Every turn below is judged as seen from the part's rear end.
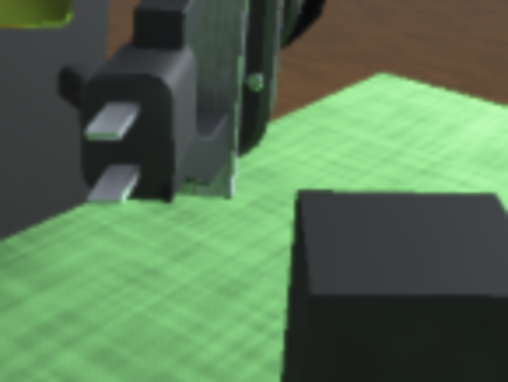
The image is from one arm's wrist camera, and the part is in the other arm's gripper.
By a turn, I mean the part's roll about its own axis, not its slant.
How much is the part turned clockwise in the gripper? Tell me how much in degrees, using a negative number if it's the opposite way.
5
